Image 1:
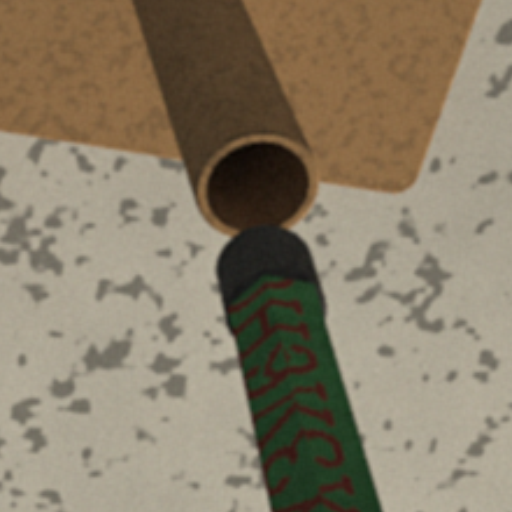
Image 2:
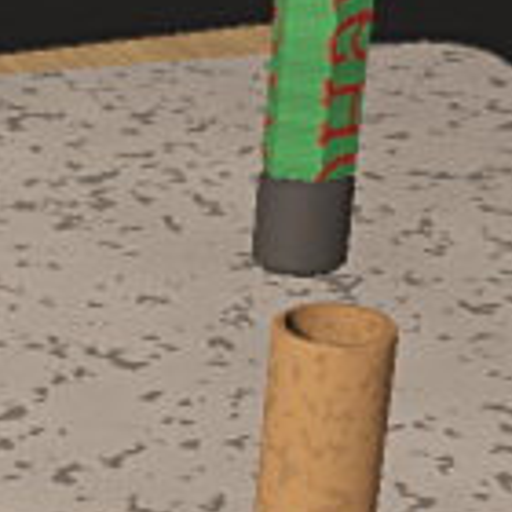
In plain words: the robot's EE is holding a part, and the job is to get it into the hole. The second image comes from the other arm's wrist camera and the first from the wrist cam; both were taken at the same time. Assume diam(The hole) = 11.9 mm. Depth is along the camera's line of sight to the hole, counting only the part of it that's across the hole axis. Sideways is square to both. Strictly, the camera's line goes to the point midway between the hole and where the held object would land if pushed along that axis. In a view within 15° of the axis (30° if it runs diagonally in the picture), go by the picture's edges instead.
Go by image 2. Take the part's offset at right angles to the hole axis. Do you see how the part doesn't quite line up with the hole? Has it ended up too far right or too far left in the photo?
It's ended up too far left.
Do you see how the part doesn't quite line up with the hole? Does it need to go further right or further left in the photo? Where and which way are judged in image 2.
It needs to go further right.
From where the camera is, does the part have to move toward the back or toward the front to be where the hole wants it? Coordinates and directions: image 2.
back
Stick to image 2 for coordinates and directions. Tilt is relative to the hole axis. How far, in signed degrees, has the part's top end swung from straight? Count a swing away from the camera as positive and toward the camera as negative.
+4°
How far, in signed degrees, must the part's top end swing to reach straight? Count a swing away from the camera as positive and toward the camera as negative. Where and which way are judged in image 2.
-4°
